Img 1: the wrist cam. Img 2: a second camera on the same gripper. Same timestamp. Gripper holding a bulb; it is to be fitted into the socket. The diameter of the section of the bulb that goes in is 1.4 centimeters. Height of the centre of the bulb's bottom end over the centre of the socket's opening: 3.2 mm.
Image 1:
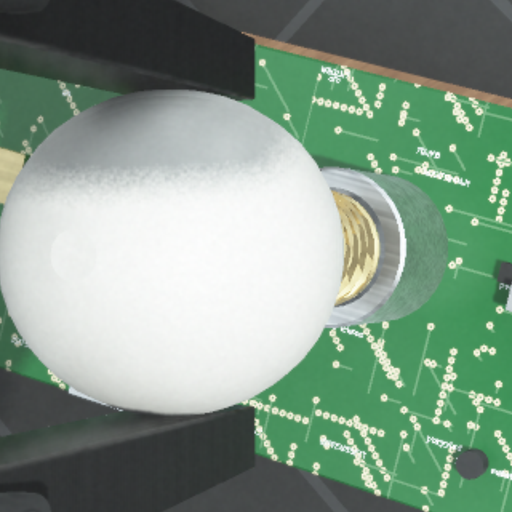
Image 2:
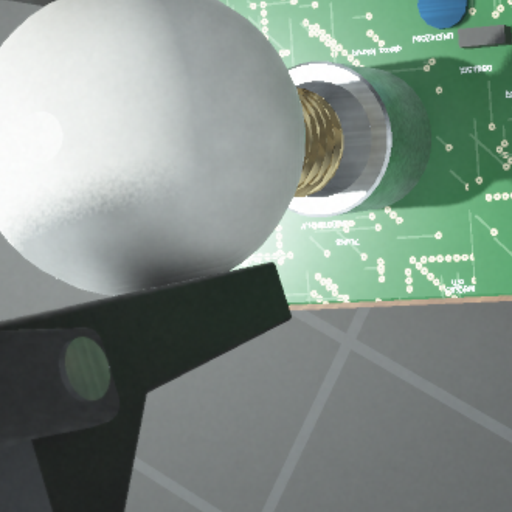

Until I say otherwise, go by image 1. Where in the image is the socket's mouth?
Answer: (329, 247)

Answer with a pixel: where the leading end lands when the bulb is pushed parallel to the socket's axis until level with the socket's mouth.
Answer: (340, 248)

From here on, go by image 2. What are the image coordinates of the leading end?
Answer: (294, 142)

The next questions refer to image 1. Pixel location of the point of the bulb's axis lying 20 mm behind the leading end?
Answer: (242, 250)

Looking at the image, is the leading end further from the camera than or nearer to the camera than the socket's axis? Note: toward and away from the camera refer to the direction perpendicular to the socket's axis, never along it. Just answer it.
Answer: nearer

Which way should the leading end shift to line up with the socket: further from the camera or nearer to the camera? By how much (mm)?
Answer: further, 1.5 mm

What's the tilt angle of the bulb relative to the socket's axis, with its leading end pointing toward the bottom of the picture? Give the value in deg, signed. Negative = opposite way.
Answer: -1

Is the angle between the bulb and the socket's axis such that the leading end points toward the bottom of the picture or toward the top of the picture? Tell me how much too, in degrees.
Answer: up, 1°

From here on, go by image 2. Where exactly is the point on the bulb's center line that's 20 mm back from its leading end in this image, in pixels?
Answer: (209, 140)

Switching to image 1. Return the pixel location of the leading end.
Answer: (328, 248)

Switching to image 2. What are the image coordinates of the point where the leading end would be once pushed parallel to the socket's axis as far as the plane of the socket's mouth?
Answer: (306, 142)

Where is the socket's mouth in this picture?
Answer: (316, 139)

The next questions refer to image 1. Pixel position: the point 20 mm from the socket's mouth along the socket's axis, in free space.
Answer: (245, 246)

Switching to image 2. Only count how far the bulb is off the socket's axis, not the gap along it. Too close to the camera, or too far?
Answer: Too far.

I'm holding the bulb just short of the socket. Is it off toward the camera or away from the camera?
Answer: It's off away from the camera.
